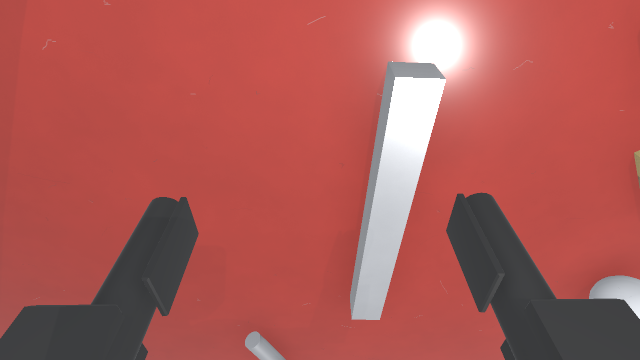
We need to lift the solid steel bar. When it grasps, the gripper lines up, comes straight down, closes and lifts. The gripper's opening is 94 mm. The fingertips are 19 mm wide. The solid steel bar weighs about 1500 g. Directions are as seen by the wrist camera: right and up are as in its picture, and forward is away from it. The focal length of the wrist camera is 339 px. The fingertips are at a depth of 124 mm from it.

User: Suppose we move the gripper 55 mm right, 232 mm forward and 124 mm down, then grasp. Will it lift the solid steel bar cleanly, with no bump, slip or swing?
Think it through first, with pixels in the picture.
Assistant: Open fingertips: (328, 310) and (418, 309)
Their height above the table: 14 mm
Way in: clear.
The fingers overlap it by 12 mm from their tips.
Width at the pads: 28 mm
Once gripped, the pads press on it head-on.
Weight: about 1500 g
Center of mass: (382, 222), 125 mm horizontally from the middle of where it's gripped
That's more twist than the pads can resist.
Answer: No.

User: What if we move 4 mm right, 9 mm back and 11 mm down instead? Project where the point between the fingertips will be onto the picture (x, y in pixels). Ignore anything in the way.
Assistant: (335, 249)

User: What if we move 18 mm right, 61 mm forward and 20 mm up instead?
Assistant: (353, 166)
